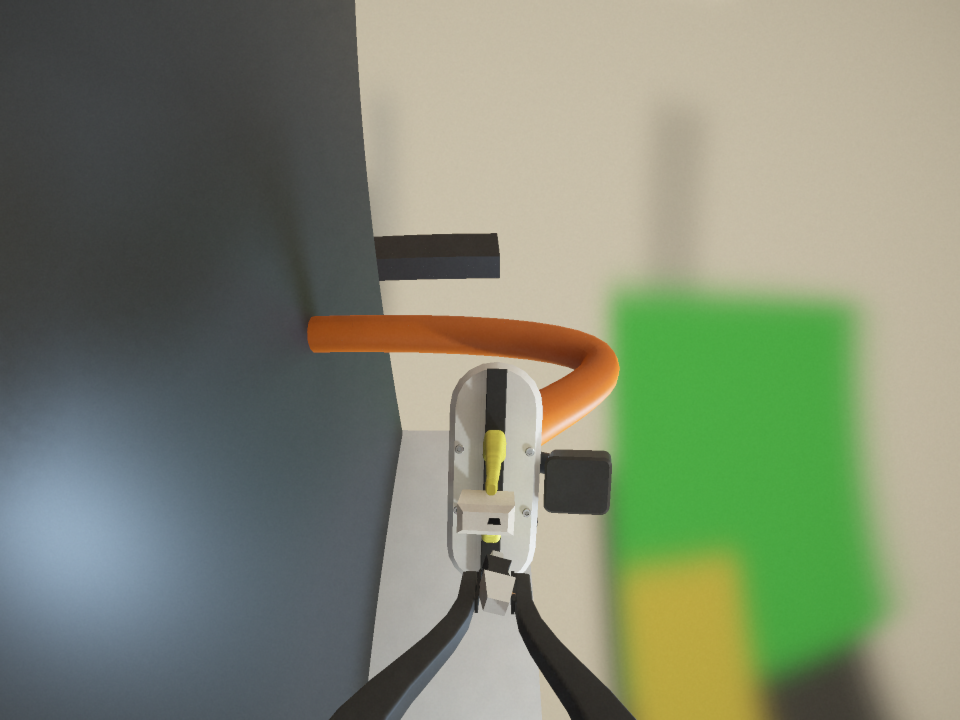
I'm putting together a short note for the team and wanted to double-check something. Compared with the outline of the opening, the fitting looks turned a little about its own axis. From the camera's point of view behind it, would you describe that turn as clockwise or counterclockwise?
Clockwise

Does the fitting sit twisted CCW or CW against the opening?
It sits twisted 13.8° CW.

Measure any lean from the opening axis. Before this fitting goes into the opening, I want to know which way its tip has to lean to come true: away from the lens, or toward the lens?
Toward the lens

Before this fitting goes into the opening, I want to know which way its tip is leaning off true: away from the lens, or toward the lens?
Away from the lens

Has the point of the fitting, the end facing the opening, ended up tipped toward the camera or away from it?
Away from it

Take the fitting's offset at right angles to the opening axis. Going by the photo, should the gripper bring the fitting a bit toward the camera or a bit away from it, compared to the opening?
A bit toward the camera, 3 mm.

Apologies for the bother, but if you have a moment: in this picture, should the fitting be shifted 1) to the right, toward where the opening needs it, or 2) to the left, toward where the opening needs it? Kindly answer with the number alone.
2

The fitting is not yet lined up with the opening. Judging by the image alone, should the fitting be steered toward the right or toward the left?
Toward the left

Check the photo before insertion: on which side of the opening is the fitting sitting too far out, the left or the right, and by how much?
The right, 2 mm
